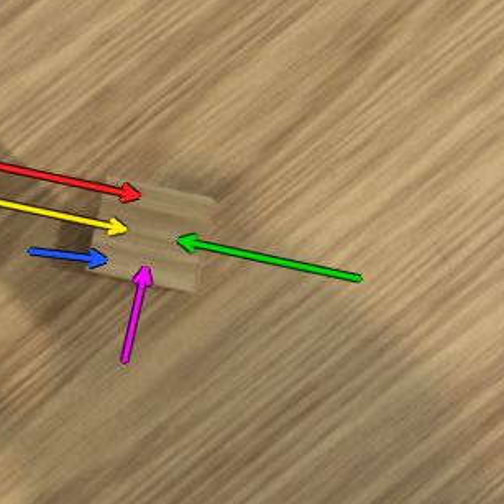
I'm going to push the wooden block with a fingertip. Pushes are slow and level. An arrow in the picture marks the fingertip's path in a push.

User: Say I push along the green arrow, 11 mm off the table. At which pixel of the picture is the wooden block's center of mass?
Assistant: [152, 235]

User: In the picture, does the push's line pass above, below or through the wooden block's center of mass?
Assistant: Through it

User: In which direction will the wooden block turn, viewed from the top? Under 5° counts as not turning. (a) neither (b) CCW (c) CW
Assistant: a
